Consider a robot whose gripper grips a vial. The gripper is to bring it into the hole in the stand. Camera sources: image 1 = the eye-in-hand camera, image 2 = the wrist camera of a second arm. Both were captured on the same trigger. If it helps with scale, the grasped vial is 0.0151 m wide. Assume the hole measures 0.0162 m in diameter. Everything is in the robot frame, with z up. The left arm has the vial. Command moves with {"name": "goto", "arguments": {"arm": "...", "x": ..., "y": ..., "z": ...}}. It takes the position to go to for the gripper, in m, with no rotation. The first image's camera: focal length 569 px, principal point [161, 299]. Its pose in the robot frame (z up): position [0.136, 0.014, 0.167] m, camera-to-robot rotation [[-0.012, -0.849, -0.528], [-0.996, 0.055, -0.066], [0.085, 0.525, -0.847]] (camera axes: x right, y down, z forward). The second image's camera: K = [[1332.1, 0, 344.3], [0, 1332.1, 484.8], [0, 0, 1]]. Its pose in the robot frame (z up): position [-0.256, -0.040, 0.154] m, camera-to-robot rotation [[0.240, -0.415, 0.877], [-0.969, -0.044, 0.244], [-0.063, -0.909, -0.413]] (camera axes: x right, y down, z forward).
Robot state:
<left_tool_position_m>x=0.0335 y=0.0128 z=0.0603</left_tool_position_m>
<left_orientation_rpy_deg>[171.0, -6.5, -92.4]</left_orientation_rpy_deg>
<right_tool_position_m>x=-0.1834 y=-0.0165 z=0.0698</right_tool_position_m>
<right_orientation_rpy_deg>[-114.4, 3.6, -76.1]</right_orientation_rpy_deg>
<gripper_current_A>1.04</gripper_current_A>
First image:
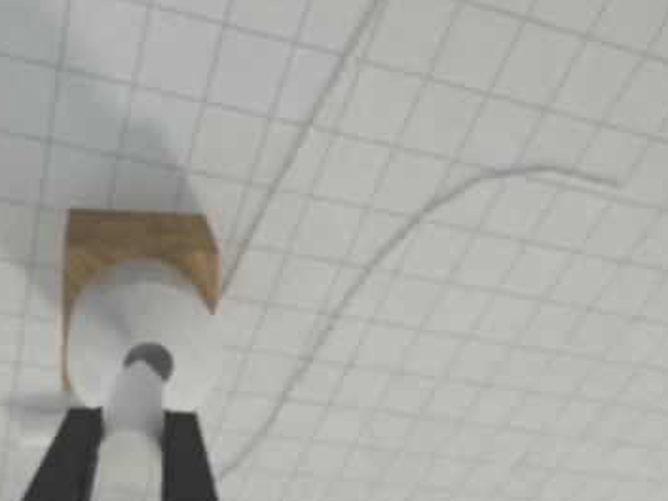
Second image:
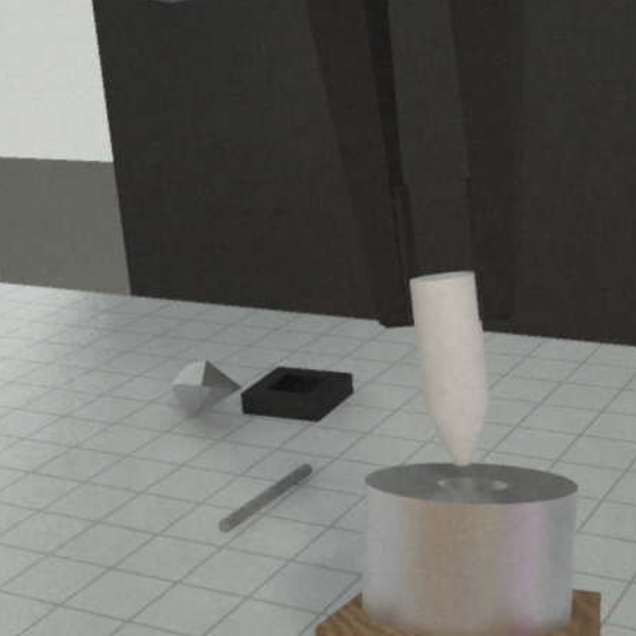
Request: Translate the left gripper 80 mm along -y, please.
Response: {"name": "goto", "arguments": {"arm": "left", "x": 0.0335, "y": -0.0672, "z": 0.0603}}
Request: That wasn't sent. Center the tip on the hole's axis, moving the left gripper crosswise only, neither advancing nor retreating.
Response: {"name": "goto", "arguments": {"arm": "left", "x": 0.0313, "y": 0.0100, "z": 0.0608}}
